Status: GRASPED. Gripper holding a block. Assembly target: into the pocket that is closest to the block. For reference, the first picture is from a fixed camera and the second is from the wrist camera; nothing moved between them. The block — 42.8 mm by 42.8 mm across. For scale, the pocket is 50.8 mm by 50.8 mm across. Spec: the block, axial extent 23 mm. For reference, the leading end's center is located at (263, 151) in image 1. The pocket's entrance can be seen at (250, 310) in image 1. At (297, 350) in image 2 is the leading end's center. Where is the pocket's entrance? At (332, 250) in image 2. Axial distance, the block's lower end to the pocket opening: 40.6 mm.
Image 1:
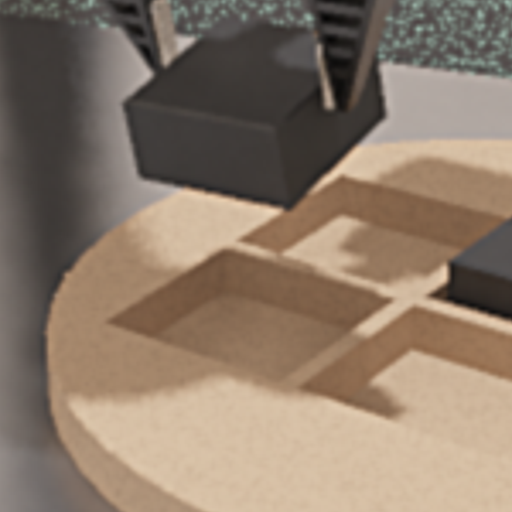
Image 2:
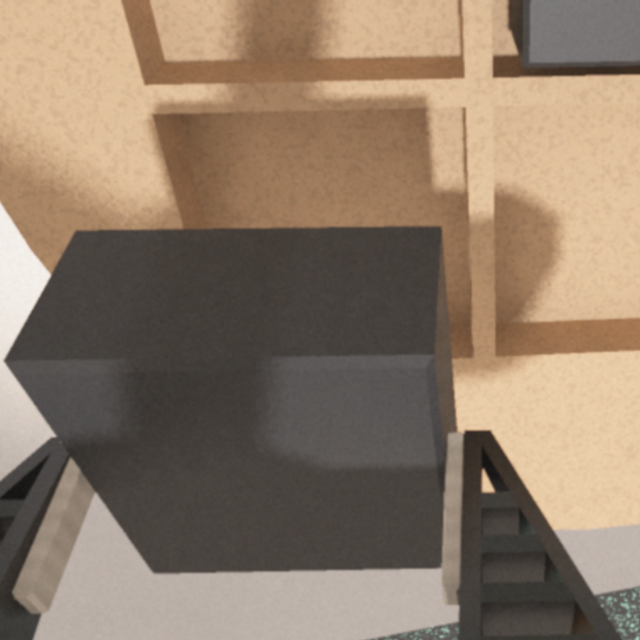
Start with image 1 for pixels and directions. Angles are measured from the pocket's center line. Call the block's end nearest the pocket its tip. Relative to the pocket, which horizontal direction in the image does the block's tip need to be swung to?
Left
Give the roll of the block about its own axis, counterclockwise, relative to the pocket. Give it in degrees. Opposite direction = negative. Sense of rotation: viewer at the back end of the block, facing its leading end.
1
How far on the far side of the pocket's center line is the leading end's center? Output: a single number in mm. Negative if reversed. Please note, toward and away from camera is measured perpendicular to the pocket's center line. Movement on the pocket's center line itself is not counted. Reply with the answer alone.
4.6
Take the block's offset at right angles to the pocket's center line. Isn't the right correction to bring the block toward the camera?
Yes
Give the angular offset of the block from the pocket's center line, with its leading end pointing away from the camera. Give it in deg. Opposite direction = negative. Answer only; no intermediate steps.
7
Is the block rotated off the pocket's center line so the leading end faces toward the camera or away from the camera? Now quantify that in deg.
away, 7 degrees
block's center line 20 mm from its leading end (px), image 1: (249, 79)
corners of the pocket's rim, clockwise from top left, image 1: (103, 322), (224, 247), (397, 299), (279, 382)
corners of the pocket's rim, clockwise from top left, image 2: (152, 114), (465, 106), (473, 357), (222, 368)
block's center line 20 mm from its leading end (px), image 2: (272, 467)
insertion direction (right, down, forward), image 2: [-0.08, -0.61, 0.79]
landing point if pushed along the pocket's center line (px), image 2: (327, 222)
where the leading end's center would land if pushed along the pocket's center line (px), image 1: (263, 302)
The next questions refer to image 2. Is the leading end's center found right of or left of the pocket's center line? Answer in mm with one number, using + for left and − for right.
1.8
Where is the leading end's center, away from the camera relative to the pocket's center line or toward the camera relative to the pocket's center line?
toward
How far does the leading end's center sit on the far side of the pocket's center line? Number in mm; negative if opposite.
-5.2
